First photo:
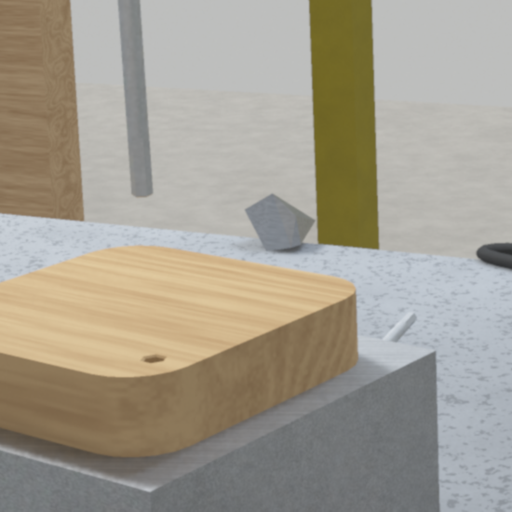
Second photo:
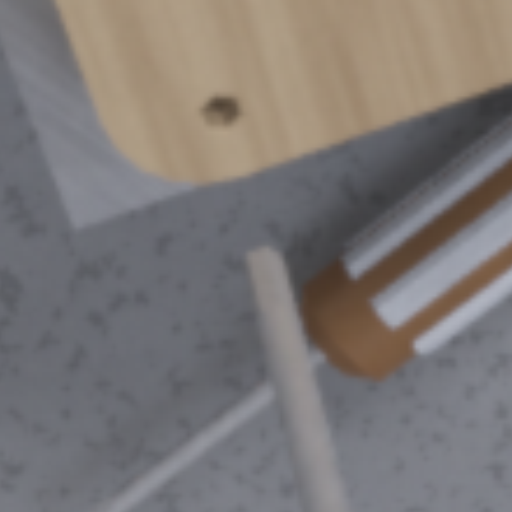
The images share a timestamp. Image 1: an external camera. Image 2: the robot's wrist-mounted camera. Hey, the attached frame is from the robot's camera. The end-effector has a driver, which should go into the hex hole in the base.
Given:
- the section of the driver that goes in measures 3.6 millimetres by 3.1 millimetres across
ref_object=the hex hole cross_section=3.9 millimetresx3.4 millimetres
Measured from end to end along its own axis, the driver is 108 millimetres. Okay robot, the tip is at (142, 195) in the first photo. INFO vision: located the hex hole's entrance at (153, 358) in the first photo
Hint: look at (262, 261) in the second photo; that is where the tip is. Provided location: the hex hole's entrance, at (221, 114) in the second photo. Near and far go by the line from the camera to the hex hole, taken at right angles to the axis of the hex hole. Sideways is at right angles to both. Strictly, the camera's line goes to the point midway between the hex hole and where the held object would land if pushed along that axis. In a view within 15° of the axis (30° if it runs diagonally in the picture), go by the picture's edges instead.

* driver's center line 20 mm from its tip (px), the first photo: (134, 75)
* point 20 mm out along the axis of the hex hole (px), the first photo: (147, 243)
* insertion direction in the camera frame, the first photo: [0.04, 0.98, 0.21]
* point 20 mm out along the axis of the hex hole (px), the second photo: (253, 212)
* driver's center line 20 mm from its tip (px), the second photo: (294, 387)
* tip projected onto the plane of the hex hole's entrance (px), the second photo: (215, 117)
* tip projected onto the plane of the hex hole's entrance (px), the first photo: (151, 359)

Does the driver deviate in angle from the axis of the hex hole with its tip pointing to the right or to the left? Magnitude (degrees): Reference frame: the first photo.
right, 1°

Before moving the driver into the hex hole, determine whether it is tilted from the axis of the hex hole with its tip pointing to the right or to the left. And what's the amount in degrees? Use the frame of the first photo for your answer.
right, 1°

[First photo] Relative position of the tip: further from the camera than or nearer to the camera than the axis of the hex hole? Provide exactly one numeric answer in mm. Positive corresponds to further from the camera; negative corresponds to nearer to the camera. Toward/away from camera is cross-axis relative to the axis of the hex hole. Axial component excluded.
-0.6

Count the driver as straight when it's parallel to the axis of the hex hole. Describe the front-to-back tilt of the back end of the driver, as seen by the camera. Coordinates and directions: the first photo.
Leaning toward the camera

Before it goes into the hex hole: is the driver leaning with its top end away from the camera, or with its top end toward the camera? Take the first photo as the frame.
toward

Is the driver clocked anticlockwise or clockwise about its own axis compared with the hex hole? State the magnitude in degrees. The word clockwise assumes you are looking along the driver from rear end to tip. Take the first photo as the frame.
clockwise, 23°

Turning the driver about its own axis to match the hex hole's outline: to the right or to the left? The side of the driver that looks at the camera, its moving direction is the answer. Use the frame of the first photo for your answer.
right

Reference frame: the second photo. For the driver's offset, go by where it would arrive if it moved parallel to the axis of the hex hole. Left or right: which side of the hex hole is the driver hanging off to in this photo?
left

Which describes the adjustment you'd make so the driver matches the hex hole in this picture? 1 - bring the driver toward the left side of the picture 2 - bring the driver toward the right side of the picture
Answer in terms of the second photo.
2
